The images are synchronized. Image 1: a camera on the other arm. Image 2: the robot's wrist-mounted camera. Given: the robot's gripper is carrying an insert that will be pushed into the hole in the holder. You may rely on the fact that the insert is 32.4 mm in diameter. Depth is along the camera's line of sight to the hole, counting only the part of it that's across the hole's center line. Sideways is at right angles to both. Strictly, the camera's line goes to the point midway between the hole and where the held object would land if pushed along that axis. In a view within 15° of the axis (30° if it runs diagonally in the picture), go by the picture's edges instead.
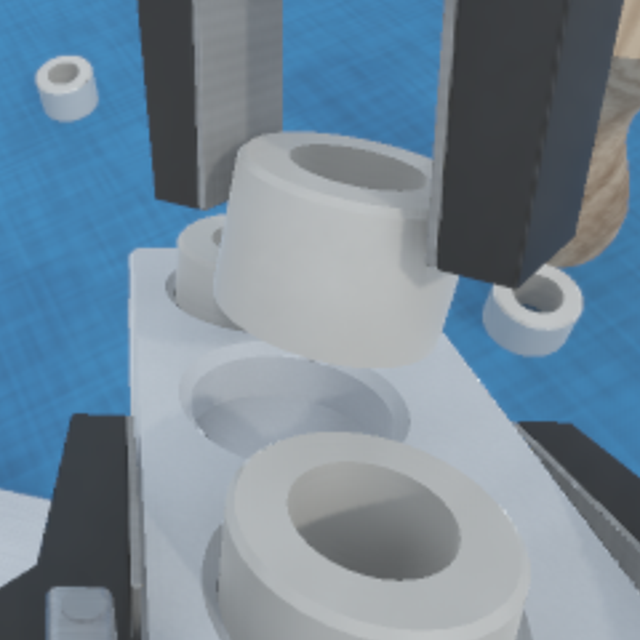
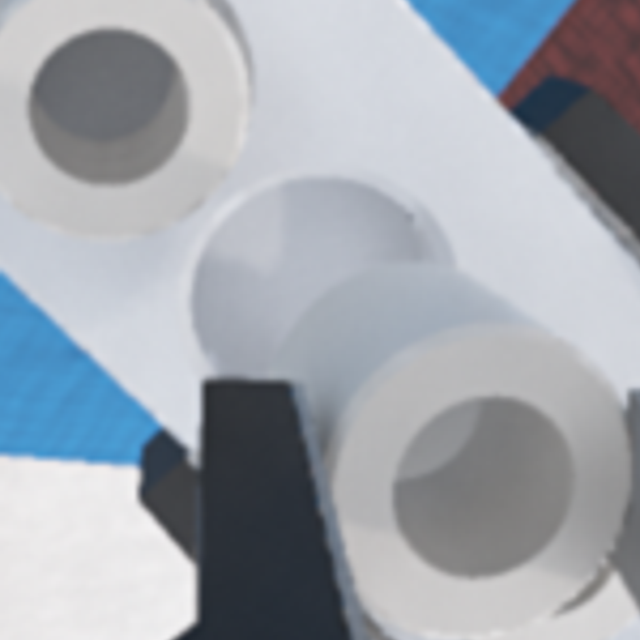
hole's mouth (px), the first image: (291, 398)
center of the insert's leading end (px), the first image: (322, 305)
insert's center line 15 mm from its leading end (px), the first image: (346, 211)
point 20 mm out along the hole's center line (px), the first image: (303, 288)
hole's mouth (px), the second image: (319, 304)
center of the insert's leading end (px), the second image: (403, 401)
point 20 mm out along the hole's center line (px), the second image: (355, 369)
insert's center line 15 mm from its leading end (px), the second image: (456, 458)
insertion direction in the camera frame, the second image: [-0.06, -0.18, 0.98]
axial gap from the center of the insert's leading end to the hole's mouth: 20.4 mm
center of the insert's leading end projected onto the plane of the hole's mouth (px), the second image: (361, 330)
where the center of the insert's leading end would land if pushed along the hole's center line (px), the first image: (308, 422)
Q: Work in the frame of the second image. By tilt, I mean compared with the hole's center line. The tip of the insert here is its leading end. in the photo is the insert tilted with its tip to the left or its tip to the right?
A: left
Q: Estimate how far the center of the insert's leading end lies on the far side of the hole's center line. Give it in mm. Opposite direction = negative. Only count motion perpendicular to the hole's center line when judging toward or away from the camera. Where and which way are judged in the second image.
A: 6.0
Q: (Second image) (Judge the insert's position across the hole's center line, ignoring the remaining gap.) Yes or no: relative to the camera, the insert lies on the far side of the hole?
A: Yes
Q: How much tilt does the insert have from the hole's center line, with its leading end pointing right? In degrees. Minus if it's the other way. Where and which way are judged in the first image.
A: -6
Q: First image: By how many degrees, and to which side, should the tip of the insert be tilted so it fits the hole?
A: 6° to the right
